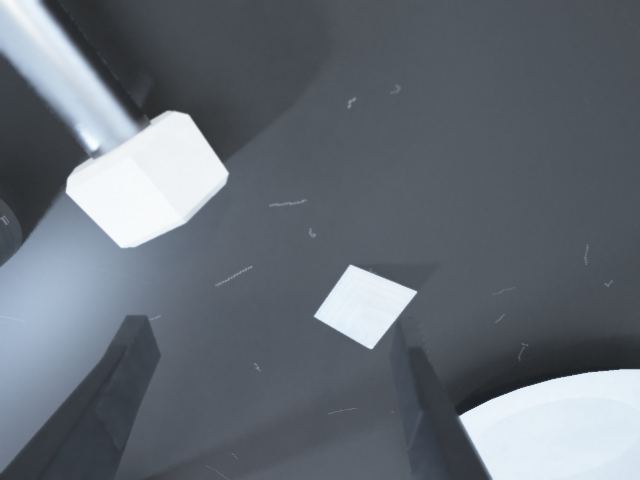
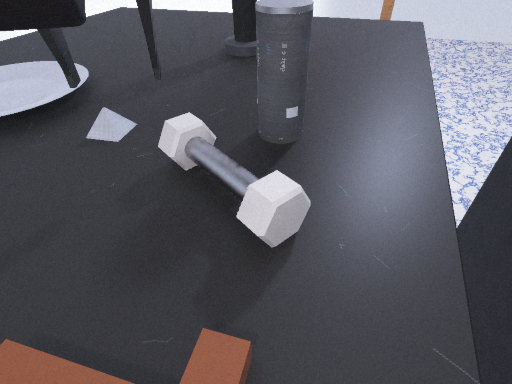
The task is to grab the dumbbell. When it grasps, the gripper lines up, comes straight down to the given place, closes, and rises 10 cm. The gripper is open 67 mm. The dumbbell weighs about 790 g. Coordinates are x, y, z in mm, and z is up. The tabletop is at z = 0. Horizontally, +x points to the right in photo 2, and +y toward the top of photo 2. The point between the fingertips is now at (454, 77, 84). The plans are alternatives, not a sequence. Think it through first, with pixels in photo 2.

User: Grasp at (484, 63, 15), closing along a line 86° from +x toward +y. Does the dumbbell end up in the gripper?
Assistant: Open fingertips: (152, 171) and (172, 134)
Their height above the table: 15 mm
Way in: clear.
The fingers overlap it by 31 mm from their tips.
They meet a corner or a slope.
That's too steep for friction to hold.
Answer: No

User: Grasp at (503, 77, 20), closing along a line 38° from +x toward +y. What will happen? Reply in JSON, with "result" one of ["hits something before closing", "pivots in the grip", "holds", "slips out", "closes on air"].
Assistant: Open fingertips: (153, 151) and (210, 129)
Their height above the table: 20 mm
Way in: clear.
The fingers overlap it by 27 mm from their tips.
Width at the pads: 53 mm
Once gripped, the pads press on it head-on.
Weight: about 790 g
Center of mass: (224, 170), 77 mm horizontally from the middle of where it's gripped
That's more twist than the pads can resist.
Answer: {"result": "pivots in the grip"}
